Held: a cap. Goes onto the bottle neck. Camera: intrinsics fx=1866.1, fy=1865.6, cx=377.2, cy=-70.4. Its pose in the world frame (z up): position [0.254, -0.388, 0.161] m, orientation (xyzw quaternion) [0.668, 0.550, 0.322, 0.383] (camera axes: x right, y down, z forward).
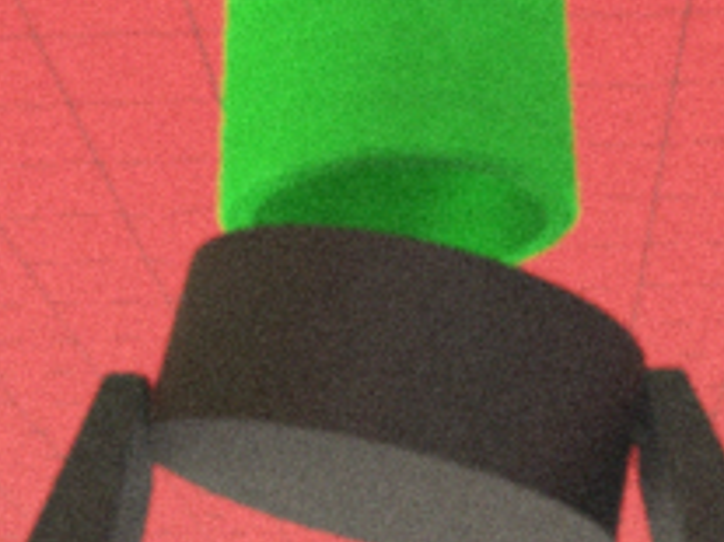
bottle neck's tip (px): [399, 224]
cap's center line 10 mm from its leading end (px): [384, 454]
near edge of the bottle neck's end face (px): [397, 156]
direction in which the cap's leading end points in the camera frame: [0.22, -0.85, 0.47]
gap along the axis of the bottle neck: 9.7 mm
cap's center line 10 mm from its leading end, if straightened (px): [418, 457]
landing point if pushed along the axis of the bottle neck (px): [413, 187]

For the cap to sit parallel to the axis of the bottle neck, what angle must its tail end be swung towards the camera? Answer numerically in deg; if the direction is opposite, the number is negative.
+1

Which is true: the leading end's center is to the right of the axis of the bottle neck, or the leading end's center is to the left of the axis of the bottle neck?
right

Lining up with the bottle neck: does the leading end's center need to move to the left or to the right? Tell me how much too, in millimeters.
1.1 mm left

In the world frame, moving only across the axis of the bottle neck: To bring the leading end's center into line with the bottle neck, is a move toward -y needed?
yes

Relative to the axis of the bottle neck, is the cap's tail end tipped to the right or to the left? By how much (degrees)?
13 degrees left

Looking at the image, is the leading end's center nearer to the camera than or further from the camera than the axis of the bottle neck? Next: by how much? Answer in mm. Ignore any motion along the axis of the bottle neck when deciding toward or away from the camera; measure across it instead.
7.5 mm nearer

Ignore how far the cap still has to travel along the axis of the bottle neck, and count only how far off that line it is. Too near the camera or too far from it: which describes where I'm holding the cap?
Too near the camera.

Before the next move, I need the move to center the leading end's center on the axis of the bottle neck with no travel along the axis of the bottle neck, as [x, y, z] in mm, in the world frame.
[7.2, -2.3, 0.0]

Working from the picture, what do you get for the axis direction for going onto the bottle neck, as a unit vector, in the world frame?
[0.00, 0.00, -1.00]

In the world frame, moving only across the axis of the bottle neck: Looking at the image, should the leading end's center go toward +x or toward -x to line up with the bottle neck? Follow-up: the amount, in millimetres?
7.2 mm +x
